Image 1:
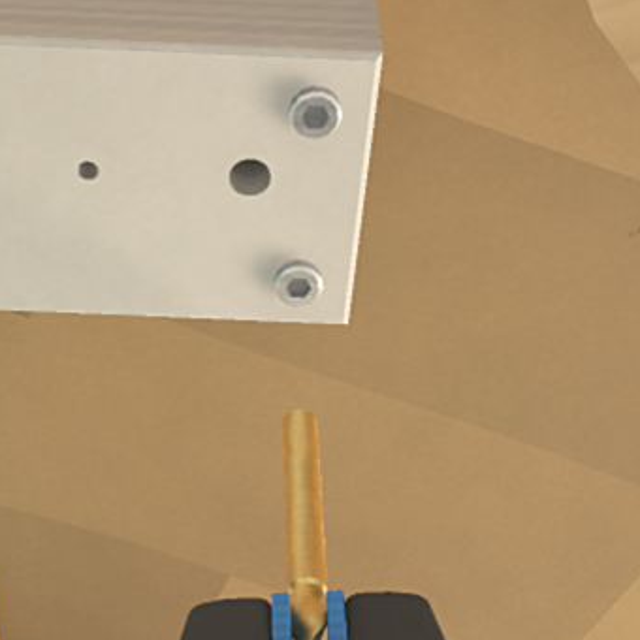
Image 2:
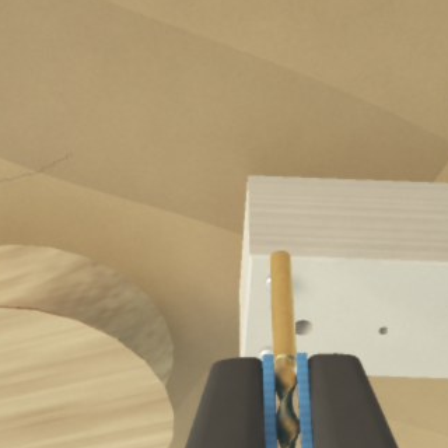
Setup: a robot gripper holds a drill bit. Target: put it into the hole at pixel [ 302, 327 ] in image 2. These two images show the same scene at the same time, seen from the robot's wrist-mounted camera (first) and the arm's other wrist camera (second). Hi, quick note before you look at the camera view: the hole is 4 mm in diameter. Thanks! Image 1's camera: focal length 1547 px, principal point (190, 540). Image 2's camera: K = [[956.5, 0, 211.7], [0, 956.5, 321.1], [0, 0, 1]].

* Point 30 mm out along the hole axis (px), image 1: (251, 377)
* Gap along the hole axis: 8 mm
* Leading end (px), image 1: (299, 421)
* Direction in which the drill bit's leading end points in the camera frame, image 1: [0.02, -0.69, 0.72]
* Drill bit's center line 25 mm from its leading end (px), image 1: (307, 600)
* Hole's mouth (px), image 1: (249, 177)
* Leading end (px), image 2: (280, 257)
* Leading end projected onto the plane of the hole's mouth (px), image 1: (297, 374)
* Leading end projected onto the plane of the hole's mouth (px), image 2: (278, 228)
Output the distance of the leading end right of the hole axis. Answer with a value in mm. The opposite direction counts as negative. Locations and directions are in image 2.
-3
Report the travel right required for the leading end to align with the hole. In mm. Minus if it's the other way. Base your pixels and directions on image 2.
+3
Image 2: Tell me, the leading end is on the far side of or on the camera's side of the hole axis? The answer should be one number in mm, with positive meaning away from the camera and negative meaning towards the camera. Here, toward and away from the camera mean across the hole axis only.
-24
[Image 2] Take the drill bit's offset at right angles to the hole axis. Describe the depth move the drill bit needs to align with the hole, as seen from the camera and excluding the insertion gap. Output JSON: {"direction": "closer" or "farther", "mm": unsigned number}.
{"direction": "farther", "mm": 24}
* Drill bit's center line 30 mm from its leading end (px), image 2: (286, 394)
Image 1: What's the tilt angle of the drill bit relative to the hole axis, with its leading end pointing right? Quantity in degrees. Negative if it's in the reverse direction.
0
